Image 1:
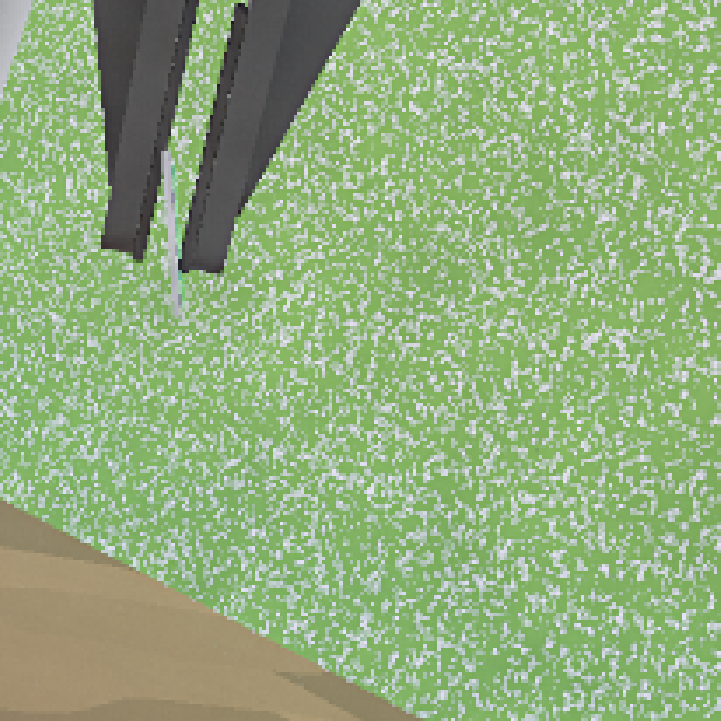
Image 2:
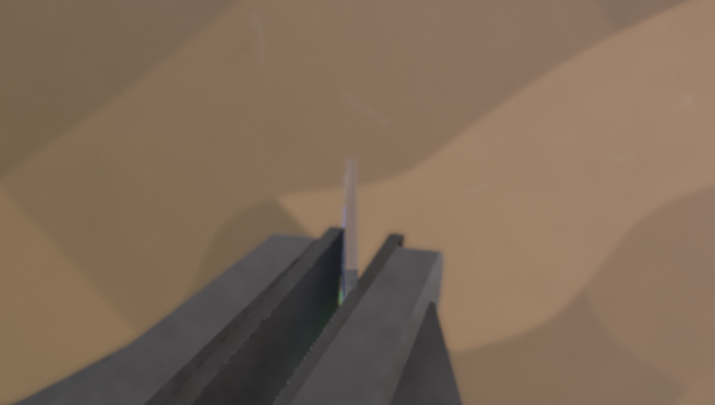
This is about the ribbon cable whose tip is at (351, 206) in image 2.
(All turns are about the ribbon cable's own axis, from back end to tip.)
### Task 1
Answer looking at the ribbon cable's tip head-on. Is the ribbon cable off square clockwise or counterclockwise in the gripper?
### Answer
Counterclockwise
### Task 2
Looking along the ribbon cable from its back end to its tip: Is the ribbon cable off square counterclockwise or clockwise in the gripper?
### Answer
Clockwise
